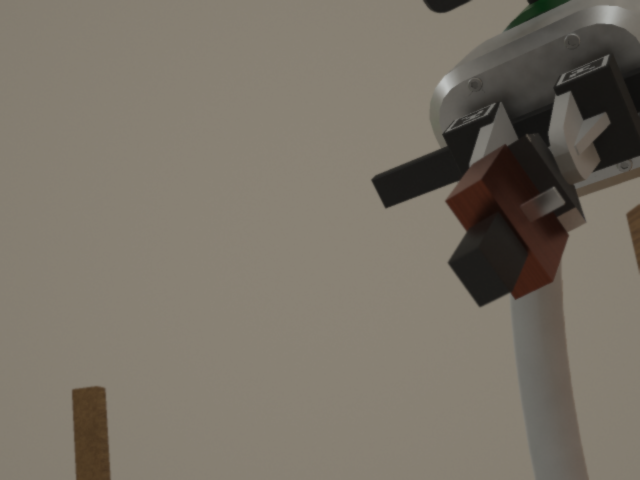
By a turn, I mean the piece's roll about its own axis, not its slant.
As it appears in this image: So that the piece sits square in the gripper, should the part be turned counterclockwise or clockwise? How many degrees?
clockwise, 11 degrees
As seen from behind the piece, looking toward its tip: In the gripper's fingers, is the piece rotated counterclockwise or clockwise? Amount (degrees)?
clockwise, 11 degrees
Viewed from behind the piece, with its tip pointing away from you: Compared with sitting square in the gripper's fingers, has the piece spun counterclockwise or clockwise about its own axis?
clockwise
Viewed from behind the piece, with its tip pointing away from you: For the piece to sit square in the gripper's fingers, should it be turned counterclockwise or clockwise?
counterclockwise
